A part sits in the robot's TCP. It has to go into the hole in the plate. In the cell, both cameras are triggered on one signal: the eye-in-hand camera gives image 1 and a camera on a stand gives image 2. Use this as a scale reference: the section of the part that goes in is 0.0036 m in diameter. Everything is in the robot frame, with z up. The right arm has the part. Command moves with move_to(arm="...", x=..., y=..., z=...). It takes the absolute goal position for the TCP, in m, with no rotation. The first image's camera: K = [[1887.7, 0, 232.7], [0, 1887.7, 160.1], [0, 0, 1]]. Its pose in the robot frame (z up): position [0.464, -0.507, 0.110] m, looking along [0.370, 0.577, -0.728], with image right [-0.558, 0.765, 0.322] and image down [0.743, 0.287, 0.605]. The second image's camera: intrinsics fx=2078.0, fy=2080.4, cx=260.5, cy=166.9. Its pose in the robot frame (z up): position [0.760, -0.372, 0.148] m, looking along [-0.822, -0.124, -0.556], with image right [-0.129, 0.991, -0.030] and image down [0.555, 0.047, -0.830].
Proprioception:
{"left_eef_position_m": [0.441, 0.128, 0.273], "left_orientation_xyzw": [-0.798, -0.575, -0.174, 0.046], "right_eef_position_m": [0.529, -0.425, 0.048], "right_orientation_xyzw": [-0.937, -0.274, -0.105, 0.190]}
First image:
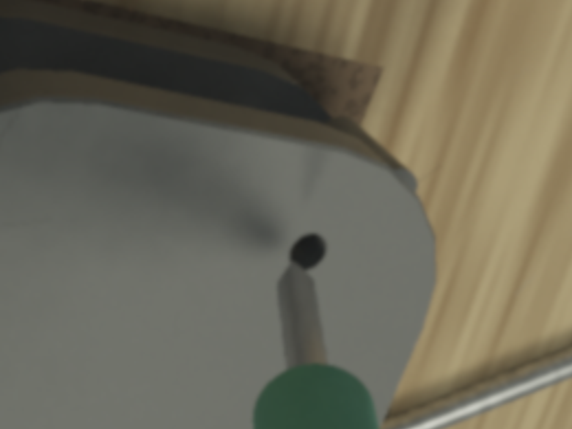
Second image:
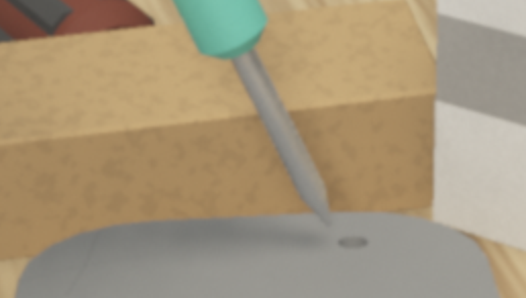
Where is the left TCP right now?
[0.441, 0.128, 0.273]
